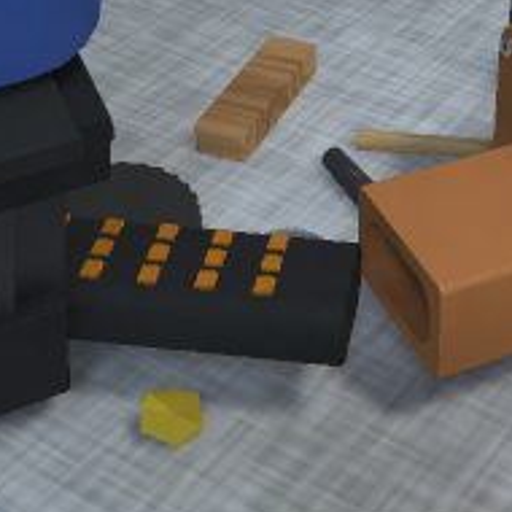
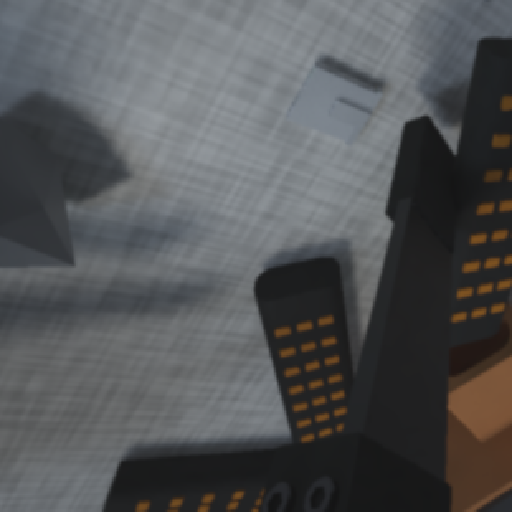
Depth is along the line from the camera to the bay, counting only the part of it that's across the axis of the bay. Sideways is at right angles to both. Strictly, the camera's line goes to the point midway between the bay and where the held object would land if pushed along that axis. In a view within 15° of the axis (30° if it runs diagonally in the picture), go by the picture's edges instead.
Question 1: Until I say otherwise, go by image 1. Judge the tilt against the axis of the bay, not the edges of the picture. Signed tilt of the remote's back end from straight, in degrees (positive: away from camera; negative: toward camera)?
+24°
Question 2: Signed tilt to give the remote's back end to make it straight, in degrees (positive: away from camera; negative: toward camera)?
-24°
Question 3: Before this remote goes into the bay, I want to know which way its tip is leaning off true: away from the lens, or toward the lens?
Toward the lens
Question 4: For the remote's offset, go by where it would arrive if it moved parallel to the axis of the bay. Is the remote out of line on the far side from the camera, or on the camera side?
On the far side from the camera, 1.7 mm.
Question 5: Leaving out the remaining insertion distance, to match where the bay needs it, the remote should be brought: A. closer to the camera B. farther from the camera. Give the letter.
A
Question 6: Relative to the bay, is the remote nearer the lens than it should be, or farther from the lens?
Farther
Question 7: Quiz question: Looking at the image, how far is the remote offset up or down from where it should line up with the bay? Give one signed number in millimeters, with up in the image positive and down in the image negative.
-1.7 mm
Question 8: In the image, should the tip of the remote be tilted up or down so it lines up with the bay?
up
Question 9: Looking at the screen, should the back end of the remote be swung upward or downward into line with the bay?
downward
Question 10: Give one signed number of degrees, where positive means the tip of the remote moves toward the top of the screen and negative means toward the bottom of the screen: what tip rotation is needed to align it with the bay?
22
